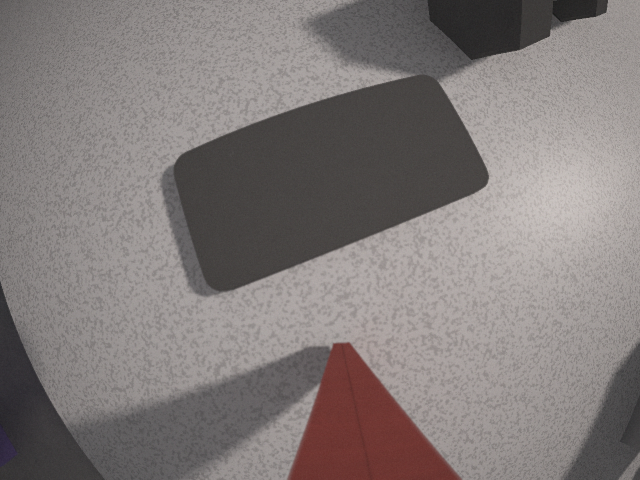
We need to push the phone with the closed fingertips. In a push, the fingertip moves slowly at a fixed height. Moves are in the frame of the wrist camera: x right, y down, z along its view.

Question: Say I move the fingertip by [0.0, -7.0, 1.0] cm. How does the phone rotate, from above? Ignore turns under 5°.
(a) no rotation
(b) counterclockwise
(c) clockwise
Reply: a
